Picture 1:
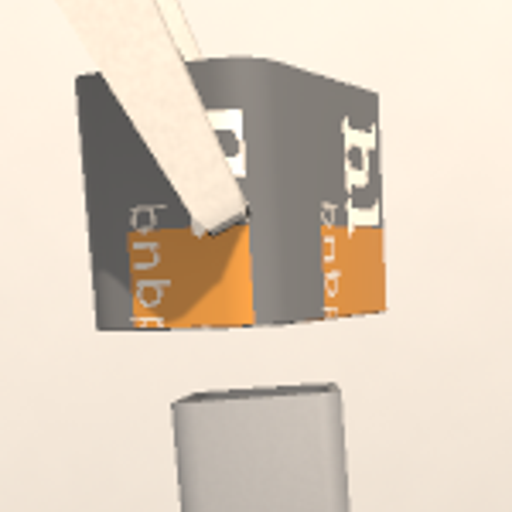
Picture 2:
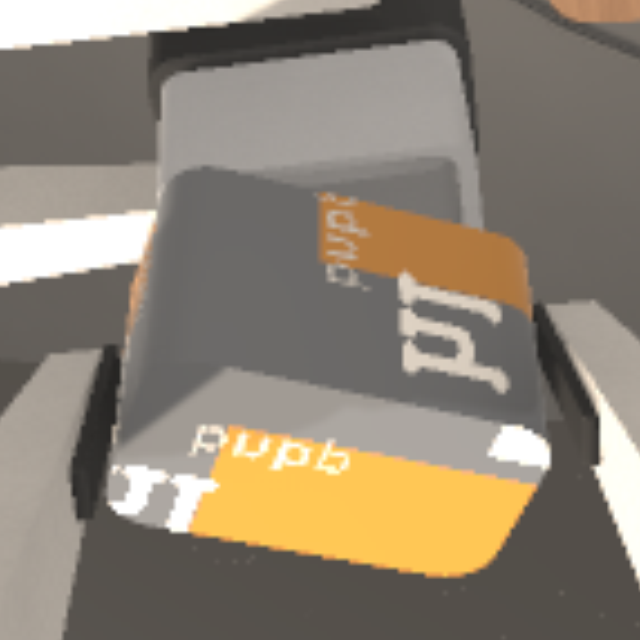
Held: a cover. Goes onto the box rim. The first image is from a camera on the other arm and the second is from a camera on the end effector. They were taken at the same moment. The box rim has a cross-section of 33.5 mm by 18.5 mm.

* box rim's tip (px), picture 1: (261, 392)
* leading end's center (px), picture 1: (252, 321)
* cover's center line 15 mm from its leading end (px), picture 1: (244, 189)
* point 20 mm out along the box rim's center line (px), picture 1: (247, 220)
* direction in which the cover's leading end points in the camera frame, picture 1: [0.04, 0.98, 0.21]
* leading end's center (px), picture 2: (329, 280)
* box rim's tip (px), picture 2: (325, 231)
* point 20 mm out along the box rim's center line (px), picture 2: (335, 362)
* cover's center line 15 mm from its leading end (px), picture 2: (328, 387)
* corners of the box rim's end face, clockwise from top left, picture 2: (151, 183), (475, 141), (487, 275), (186, 314)
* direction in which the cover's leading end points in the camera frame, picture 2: [-0.05, -0.70, 0.71]
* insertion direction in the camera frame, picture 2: [-0.10, -0.68, 0.73]
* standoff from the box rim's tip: 8.4 mm
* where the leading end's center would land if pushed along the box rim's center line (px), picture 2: (325, 228)
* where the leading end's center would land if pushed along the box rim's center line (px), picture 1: (257, 392)
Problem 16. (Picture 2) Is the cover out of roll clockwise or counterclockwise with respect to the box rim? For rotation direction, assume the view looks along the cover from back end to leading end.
clockwise
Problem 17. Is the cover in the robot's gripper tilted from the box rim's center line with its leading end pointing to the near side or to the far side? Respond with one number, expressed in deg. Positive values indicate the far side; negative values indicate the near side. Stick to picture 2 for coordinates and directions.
-2
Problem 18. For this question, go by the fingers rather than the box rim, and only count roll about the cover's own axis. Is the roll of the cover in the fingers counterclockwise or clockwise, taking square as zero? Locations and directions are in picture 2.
clockwise
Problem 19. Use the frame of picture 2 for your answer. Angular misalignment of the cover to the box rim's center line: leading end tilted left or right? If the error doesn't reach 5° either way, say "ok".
ok
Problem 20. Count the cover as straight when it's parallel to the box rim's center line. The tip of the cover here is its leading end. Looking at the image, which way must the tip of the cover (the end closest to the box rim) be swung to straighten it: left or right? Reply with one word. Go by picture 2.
left
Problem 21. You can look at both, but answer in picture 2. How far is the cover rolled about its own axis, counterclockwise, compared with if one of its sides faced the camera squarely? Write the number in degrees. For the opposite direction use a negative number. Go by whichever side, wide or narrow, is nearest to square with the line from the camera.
-17
